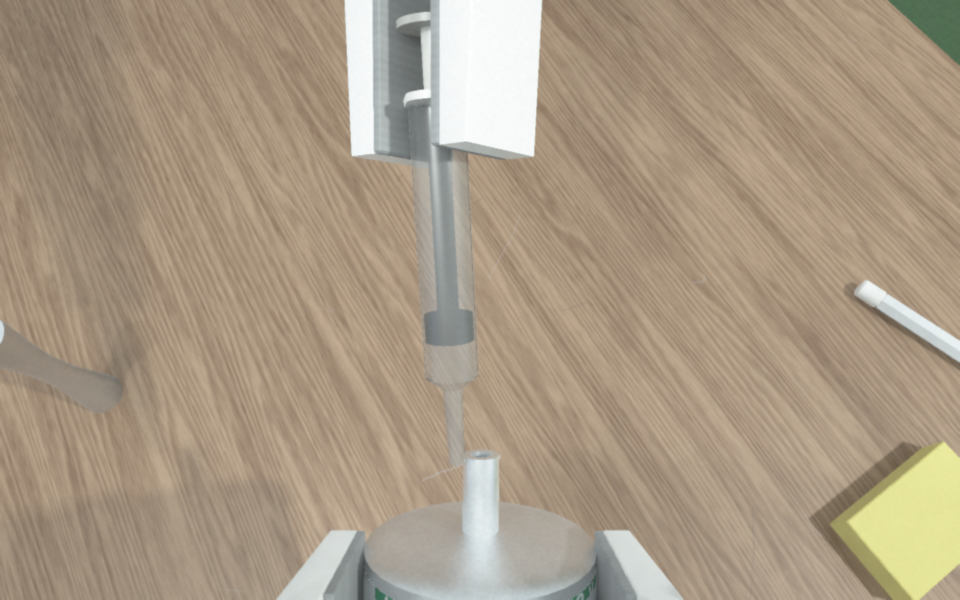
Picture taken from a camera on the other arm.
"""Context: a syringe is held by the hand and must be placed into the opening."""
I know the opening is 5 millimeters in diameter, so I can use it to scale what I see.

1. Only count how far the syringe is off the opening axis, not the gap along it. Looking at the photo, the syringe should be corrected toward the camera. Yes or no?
No
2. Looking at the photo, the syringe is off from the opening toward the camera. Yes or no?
Yes
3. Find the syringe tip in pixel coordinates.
(456,462)
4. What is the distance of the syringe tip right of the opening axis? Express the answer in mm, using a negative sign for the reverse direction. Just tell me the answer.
-6
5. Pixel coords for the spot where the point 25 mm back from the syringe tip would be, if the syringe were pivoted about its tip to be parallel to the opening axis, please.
(457,354)
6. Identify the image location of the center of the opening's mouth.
(481,454)
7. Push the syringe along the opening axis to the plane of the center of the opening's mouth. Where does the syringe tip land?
(456,465)
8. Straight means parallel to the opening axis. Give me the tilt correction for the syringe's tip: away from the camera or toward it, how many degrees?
Toward the camera, 7°
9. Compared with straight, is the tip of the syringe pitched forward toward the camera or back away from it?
The tip is pitched back away from the camera.
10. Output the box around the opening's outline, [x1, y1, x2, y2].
[470, 451, 491, 457]
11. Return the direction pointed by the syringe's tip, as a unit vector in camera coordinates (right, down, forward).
[0.05, 0.98, 0.17]
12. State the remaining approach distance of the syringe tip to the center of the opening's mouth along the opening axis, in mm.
1 mm
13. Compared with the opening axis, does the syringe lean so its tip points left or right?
right
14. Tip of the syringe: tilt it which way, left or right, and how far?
3° to the left
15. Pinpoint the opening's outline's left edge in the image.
(470,454)
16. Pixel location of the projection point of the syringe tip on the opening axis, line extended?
(481,451)
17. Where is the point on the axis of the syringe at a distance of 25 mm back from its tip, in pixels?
(450,356)
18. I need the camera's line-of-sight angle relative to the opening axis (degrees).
73
